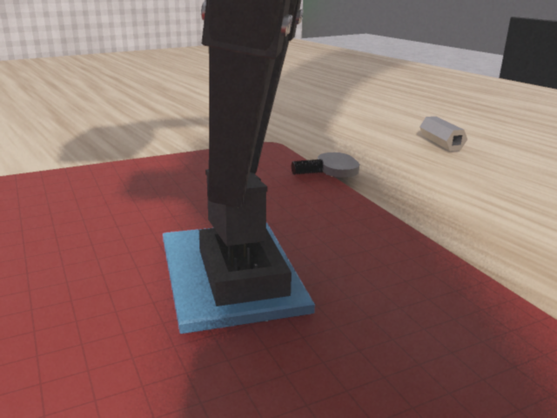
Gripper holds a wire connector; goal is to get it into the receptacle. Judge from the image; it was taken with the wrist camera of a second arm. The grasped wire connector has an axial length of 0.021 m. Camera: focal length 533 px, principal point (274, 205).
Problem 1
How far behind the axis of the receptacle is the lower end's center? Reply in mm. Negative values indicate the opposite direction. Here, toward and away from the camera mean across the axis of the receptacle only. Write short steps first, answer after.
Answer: Lower end at (235, 230), receptacle at (241, 249)
Gap along the axis ≈ 1.5 mm
Pushed straight in, it lands at (235, 234)
Its miss has a component of 15.3 px away from the viewer
Scale that way ≈ 1.31 px/mm
Offset = 15.3 / 1.31 = 11.7 mm
Answer: 11.7
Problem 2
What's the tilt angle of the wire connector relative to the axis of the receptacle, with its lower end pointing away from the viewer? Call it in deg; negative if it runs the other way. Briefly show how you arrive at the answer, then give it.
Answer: If it were straight, the wire connector would be seen about 63° from end-on
It's seen about 68° from end-on
Its tail end leans 68 - 63 = 5° away from the viewer, so its lower end points toward the viewer
Answer: -5
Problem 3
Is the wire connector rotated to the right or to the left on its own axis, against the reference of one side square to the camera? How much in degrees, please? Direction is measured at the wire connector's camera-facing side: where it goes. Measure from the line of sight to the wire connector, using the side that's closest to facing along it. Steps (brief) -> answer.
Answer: Across its lower end, its midline runs from (216, 233) to (254, 228)
Square to the camera, that would run from (216, 231) to (255, 230)
So it's rolled about 16° to the right
Answer: Right, 16 degrees
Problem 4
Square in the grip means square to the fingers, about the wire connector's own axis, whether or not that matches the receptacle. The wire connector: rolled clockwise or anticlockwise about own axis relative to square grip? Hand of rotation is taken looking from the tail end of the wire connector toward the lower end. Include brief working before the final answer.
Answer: Across its lower end, its midline runs from (216, 233) to (254, 228)
Square in the fingers, that would run from (216, 229) to (254, 231)
So it's rolled about 26° anticlockwise
Answer: Anticlockwise
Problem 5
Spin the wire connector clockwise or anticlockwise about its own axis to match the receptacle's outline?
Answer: Clockwise
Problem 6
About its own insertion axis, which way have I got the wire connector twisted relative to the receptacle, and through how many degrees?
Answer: Counterclockwise, through 5 degrees.
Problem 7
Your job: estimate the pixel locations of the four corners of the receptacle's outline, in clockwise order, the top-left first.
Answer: (214, 234), (253, 230), (272, 266), (228, 271)
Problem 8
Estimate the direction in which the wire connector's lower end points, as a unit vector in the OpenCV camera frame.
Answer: [-0.01, 0.94, 0.33]
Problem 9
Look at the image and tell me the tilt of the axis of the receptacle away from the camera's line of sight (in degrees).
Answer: 61 degrees
